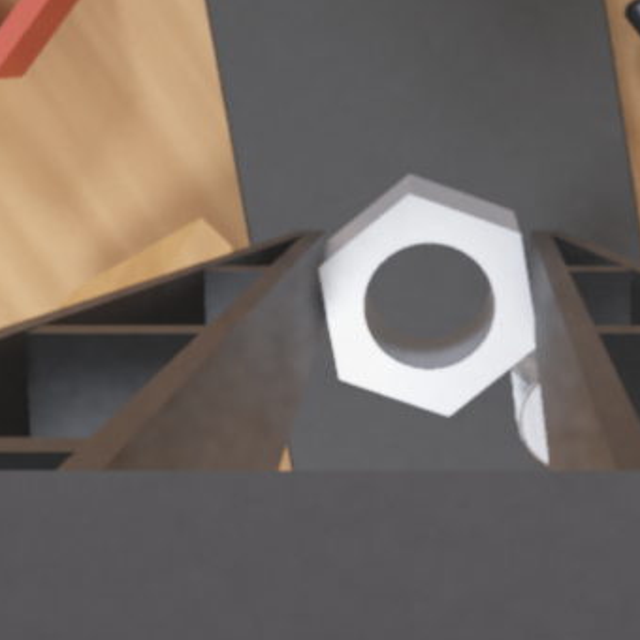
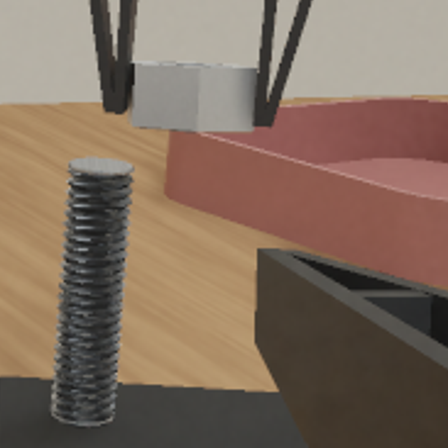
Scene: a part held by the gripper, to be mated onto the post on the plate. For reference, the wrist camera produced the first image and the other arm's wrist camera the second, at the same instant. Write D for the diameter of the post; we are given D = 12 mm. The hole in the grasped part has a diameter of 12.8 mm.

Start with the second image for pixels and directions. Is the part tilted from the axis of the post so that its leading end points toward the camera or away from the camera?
toward
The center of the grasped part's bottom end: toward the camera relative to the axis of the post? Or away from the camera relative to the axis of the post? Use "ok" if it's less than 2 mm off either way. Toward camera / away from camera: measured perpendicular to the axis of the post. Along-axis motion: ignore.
toward
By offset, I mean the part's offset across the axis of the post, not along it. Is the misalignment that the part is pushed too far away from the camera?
No
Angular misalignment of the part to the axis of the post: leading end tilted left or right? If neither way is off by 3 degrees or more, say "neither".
neither
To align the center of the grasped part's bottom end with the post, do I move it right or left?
left
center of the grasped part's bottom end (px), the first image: x=428, y=278
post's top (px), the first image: x=571, y=420
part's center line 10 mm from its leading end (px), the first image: x=429, y=306
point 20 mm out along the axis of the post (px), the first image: x=585, y=471
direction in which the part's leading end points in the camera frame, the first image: [-0.04, -0.22, 0.97]
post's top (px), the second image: x=101, y=164
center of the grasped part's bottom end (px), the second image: x=188, y=127
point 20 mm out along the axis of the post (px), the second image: x=109, y=50
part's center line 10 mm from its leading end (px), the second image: x=192, y=65
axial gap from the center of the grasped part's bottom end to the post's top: 11.1 mm
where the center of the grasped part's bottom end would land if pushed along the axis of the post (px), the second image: x=182, y=194
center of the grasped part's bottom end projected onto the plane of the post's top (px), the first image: x=431, y=263
